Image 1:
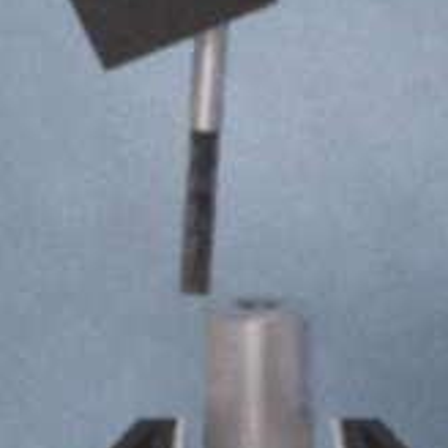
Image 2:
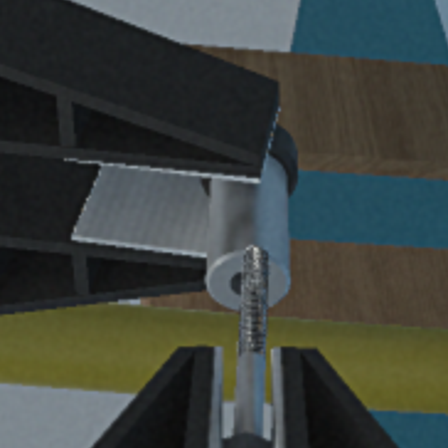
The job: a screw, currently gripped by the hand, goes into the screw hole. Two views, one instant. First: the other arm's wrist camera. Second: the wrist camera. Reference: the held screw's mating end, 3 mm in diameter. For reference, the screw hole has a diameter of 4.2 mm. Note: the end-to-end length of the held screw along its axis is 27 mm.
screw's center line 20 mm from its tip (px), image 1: (209, 63)
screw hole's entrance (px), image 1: (257, 304)
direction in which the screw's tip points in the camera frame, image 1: [-0.07, 1.00, 0.07]
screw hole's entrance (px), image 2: (248, 283)
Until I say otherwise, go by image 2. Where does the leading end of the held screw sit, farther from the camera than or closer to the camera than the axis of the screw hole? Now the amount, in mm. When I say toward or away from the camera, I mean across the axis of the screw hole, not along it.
closer, 5.5 mm
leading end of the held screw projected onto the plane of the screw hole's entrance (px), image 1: (194, 302)
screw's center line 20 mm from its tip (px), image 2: (249, 408)
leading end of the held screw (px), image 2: (256, 253)
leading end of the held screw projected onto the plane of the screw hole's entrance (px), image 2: (256, 248)
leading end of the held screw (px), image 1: (194, 293)
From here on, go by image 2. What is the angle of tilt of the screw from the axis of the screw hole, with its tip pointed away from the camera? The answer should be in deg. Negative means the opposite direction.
-4.3
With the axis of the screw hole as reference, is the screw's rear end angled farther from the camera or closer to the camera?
farther
